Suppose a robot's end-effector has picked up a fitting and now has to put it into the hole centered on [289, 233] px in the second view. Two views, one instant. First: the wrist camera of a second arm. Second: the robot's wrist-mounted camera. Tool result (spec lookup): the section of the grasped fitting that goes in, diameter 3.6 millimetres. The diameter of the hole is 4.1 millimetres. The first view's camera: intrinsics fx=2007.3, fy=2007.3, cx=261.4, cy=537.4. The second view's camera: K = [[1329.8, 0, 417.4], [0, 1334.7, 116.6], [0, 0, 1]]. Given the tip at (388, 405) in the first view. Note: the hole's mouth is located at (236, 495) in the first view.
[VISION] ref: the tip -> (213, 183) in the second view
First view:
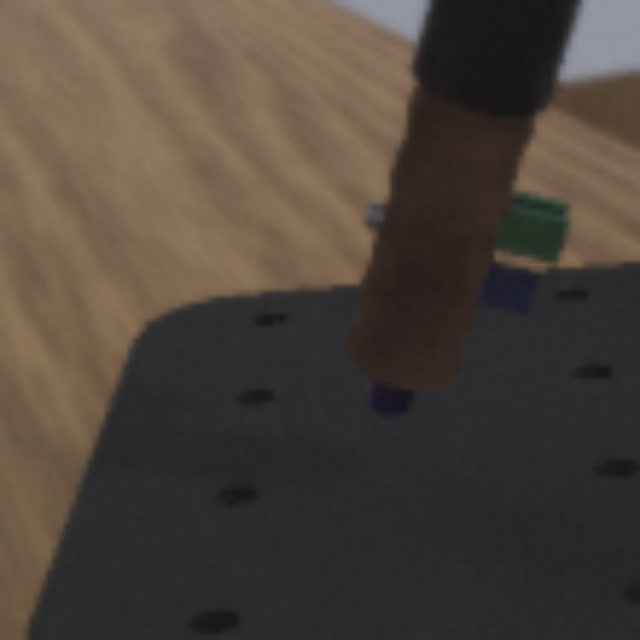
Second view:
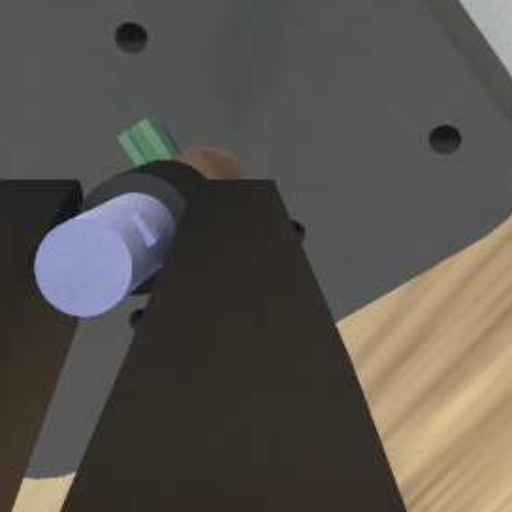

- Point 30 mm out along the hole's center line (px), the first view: (196, 154)
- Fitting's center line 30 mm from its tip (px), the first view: (481, 81)
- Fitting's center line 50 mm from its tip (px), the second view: (118, 245)
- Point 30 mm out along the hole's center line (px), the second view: (265, 370)
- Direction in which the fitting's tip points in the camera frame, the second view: [0.01, -0.05, 1.00]
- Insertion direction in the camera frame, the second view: [0.00, -0.42, 0.91]
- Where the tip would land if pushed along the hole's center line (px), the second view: (221, 158)
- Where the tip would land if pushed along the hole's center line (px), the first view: (394, 480)
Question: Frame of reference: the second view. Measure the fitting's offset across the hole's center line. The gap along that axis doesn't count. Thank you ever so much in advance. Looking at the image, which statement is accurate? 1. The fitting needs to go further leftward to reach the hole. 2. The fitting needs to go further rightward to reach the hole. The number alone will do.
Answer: 2
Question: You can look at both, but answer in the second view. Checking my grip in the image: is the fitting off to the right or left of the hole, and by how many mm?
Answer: Left, 10.7 mm
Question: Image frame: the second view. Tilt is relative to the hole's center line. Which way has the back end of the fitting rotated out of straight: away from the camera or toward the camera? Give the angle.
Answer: Toward the camera, 20.9°
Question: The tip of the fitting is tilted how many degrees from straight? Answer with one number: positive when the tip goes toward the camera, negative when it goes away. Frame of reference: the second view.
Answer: -20.9°
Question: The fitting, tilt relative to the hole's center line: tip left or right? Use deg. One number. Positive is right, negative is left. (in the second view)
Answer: 5.7
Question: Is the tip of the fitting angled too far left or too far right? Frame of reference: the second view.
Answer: Too far right
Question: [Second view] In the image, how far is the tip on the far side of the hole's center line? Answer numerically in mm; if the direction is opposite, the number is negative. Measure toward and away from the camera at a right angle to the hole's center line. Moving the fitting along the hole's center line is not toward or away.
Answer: -8.5
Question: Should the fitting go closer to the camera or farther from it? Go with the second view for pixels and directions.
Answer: Farther
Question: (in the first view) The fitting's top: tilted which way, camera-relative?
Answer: Toward the camera.
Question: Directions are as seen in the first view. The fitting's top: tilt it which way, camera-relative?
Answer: Away from the camera.
